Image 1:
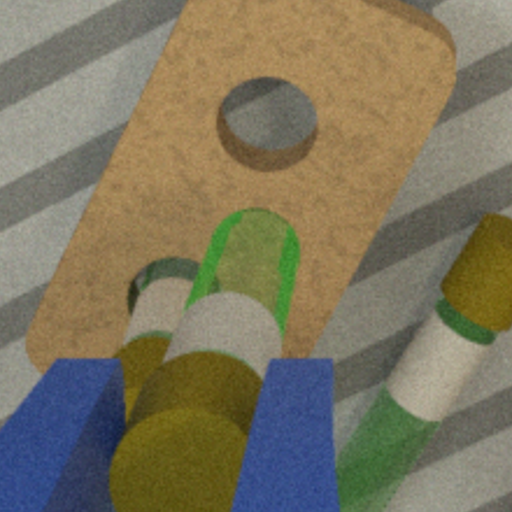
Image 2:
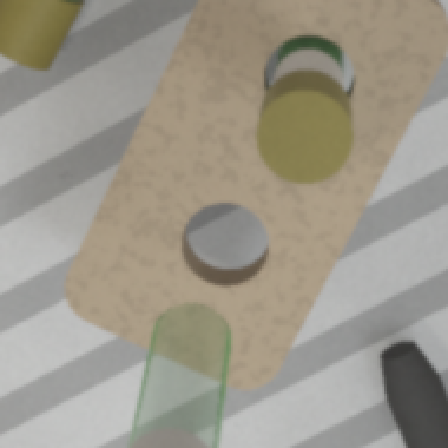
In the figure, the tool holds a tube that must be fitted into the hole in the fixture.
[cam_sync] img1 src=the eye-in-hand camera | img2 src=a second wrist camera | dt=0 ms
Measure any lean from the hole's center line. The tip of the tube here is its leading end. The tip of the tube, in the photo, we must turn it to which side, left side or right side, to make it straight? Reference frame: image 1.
left
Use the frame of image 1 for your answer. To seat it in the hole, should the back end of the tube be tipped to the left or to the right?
right
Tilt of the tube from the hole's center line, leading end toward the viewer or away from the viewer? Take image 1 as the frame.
Away
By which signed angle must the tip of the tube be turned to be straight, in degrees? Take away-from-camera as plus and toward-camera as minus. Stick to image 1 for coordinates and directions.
-8°
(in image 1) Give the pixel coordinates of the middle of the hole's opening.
(267, 124)
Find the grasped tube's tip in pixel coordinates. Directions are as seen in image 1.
(255, 249)
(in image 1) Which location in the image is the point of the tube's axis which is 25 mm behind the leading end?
(231, 332)
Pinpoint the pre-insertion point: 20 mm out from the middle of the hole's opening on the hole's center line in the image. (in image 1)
(253, 189)
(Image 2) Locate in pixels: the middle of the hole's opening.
(225, 244)
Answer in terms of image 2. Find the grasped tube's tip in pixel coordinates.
(192, 334)
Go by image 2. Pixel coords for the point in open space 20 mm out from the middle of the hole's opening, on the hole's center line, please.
(214, 293)
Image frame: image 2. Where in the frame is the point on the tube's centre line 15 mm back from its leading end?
(181, 400)
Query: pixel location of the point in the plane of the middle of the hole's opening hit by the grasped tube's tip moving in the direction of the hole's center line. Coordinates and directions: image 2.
(214, 242)
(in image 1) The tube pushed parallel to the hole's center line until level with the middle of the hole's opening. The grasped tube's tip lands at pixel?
(279, 127)
